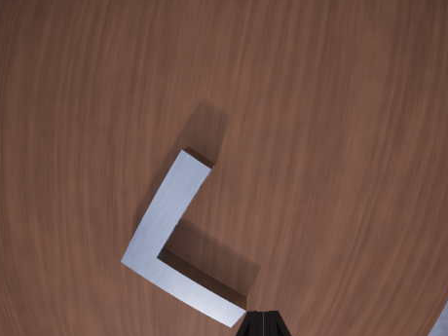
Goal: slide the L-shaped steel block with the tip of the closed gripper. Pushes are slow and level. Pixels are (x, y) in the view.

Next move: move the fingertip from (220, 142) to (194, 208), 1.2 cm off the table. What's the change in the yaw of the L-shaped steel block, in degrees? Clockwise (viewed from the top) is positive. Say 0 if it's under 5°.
0
